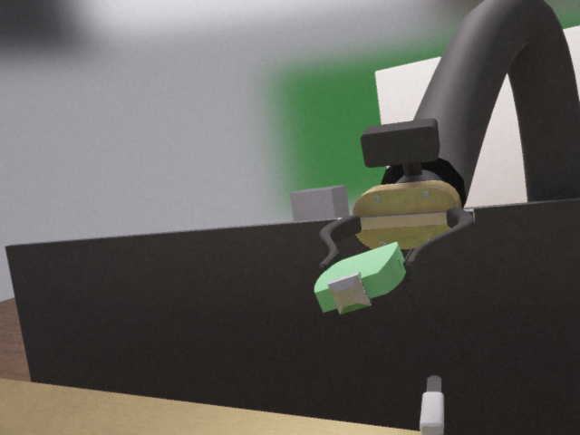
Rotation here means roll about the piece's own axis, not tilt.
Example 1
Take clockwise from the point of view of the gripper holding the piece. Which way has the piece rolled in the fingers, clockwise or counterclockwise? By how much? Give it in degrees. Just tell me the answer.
Clockwise, 16 deg
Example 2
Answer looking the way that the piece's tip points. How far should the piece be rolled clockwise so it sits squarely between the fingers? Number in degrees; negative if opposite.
-16
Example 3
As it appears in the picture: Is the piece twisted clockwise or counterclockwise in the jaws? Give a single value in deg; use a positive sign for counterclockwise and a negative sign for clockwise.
+16
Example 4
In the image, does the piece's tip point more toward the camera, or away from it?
Toward
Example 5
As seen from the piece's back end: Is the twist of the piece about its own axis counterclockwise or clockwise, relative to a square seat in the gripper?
Clockwise
